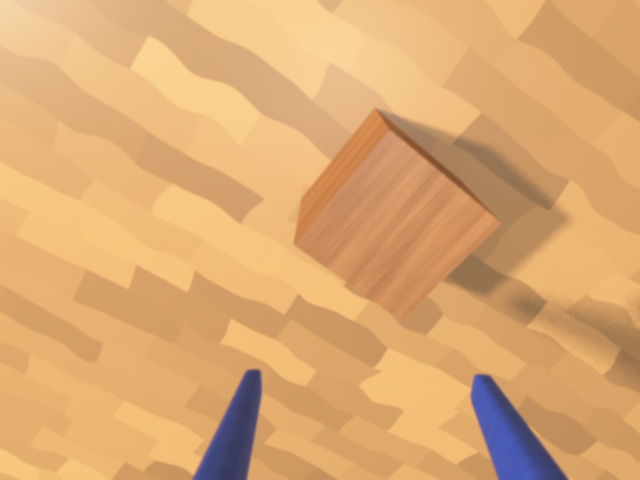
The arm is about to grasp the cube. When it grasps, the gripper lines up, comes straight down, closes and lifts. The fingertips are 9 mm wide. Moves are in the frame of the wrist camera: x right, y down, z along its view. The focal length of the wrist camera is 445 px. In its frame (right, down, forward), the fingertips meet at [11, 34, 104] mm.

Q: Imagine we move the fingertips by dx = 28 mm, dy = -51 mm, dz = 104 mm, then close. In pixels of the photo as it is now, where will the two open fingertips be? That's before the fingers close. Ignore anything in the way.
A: [350, 200] and [455, 202]

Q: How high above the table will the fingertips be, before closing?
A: -14 mm

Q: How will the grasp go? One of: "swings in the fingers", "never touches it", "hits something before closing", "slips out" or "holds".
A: hits something before closing

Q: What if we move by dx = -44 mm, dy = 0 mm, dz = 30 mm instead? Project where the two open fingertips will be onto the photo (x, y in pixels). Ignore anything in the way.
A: [129, 350] and [292, 353]

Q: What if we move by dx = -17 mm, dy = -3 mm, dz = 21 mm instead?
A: [211, 345] and [384, 349]
